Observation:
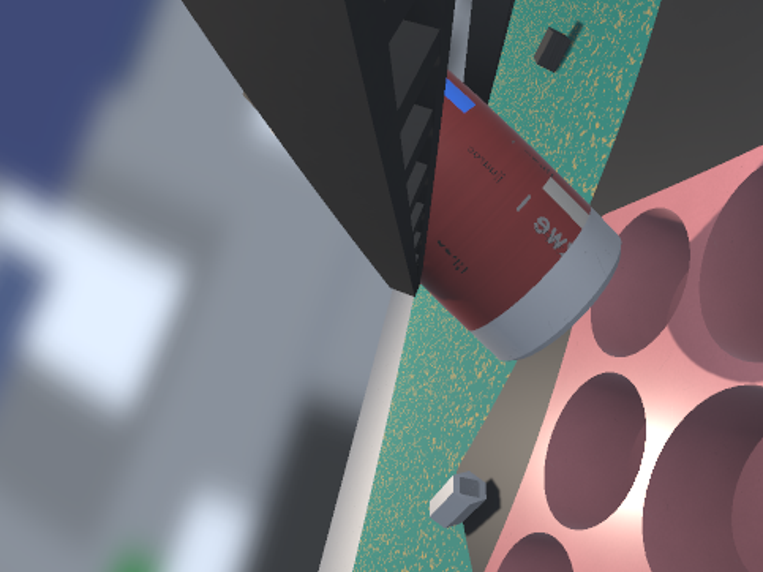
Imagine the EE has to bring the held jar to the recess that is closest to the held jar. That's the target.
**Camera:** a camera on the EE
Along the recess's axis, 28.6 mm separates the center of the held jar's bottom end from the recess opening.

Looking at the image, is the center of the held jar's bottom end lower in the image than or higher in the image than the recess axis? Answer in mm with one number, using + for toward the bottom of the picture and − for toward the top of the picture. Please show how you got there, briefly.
Leading end at (561, 300), recess at (635, 280)
Gap along the axis ≈ 28.6 mm
Pushed straight in, it lands at (640, 329)
Its miss has a component of 43.3 px toward the bottom of the picture
Scale that way ≈ 3.29 px/mm
Offset = 43.3 / 3.29 = 13.2 mm
Answer: 13.2
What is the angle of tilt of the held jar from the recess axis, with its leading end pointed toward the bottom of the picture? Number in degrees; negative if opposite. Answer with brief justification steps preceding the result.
Leading end at (561, 300)
30 mm back along its center line: (484, 223)
If it were straight, that would be at (461, 263)
The difference has a component of 45.3 px toward the top of the picture
At about 3.88 px/mm, that's 45.3 / 3.88 = 11.7 mm
Its tail end leans asin(11.7 / 30) = 23° that way, so its leading end points toward the bottom of the picture
Answer: 23
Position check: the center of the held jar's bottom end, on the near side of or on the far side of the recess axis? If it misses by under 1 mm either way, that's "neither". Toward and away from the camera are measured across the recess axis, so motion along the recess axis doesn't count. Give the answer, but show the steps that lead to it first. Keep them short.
Leading end at (561, 300), recess at (635, 280)
Gap along the axis ≈ 28.6 mm
Pushed straight in, it lands at (640, 329)
Its miss has a component of 22.0 px to the near side
Scale that way ≈ 1.83 px/mm
Offset = 22.0 / 1.83 = 12.0 mm
Answer: Near side
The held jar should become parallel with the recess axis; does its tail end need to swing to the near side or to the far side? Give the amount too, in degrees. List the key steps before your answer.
If it were straight, the held jar would be seen about 63° from end-on
It's seen about 74° from end-on
Its tail end leans 74 - 63 = 11° to the far side, so its leading end points to the near side
Answer: Near side, 11°
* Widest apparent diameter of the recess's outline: 157 px
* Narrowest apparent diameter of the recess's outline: 86 px
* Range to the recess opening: 15.3 cm
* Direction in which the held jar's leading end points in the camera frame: [0.71, 0.70, -0.09]
